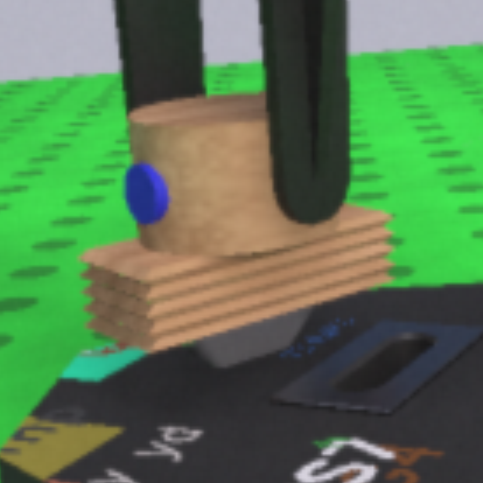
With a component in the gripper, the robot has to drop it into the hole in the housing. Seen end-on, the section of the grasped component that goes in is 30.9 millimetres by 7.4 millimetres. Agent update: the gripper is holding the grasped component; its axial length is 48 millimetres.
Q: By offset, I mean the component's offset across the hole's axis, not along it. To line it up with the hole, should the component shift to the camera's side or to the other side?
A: the camera's side

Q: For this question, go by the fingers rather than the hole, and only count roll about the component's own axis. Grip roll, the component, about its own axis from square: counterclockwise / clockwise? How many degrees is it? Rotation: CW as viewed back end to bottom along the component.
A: Clockwise, 8 degrees

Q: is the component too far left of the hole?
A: yes

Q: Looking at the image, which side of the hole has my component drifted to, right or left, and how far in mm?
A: Left, 25.9 mm

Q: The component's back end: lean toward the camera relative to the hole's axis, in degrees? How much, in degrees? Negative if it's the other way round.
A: 1

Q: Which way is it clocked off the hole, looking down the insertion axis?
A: Clockwise

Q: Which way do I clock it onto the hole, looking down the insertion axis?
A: Counterclockwise

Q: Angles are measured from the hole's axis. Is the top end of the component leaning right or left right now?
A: Right

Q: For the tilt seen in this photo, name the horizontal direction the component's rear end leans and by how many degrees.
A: Right, 2°

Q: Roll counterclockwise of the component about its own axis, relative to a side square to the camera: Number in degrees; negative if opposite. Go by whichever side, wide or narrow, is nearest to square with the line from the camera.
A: 36

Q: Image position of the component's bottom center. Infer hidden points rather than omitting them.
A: (249, 354)

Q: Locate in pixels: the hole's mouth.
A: (385, 360)

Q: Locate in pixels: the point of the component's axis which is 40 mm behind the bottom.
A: (235, 151)

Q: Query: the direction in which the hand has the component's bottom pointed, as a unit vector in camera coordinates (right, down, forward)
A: [0.04, 0.97, 0.24]

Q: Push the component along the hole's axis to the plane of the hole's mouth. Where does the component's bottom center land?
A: (250, 364)

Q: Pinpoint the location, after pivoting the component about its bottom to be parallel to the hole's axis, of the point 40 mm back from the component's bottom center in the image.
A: (229, 151)

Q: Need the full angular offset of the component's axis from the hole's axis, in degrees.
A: 2 degrees
